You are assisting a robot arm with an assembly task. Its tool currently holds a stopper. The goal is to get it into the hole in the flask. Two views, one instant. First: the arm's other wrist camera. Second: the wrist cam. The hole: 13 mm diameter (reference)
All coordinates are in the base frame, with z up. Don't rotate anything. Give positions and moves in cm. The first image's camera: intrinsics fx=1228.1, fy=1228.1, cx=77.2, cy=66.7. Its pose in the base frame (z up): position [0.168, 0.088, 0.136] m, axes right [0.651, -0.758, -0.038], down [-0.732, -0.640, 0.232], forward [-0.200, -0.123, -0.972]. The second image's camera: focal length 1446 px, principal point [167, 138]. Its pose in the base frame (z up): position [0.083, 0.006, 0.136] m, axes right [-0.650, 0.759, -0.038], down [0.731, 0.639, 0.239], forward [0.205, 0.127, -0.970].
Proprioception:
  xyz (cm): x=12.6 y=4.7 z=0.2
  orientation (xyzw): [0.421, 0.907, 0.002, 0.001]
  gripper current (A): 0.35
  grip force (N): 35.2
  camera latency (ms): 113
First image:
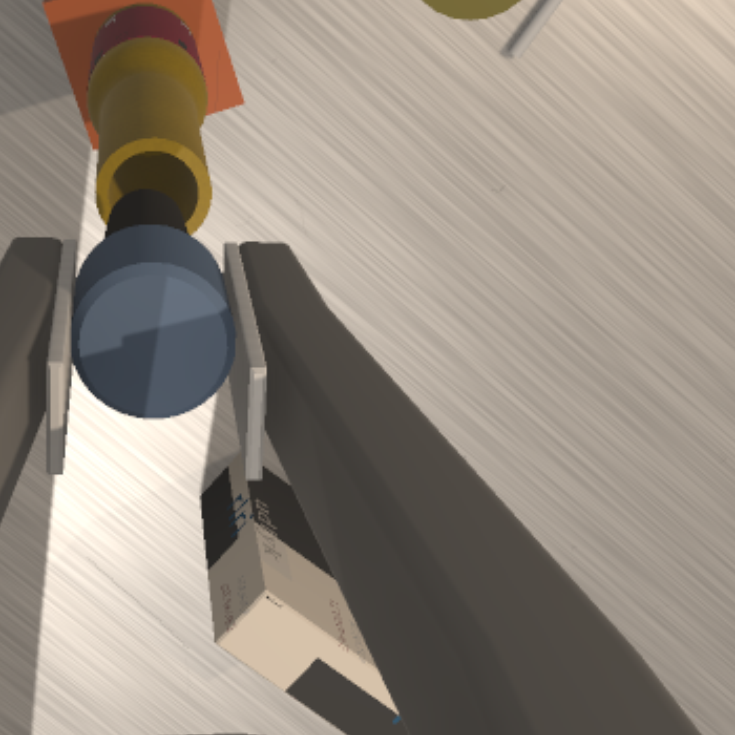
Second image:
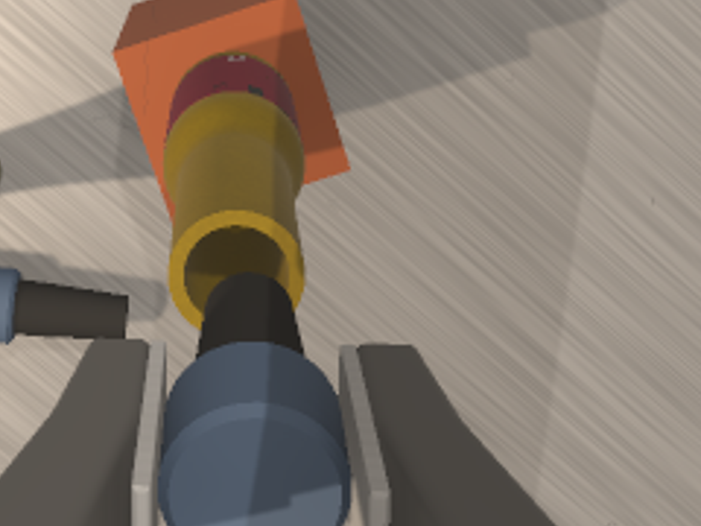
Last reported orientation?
[0.421, 0.907, 0.002, 0.001]
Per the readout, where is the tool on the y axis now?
4.7
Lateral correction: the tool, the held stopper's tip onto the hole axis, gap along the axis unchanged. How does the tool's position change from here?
x=0.1 y=-0.1 z=0.0
